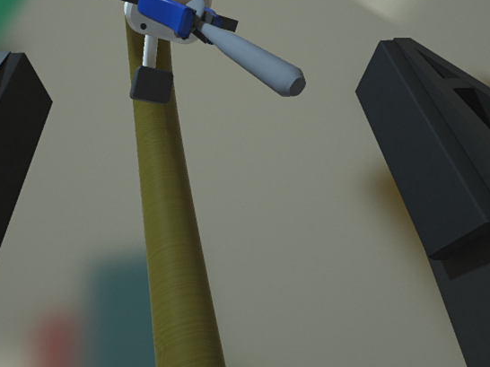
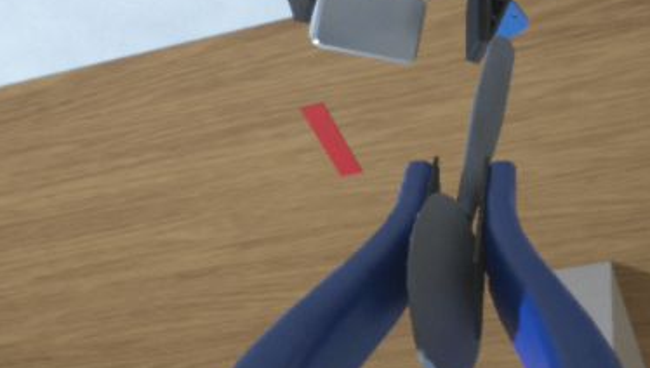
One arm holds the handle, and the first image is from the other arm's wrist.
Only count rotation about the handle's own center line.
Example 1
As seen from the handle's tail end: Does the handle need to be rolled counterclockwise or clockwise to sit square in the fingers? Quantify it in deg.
18° clockwise
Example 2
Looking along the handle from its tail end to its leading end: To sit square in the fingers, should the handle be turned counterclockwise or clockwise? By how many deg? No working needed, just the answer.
18° clockwise
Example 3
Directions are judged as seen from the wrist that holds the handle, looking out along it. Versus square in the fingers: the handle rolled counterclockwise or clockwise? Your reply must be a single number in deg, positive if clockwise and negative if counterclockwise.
-18
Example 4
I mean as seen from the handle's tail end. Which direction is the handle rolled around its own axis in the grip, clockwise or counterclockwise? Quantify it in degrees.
18° counterclockwise
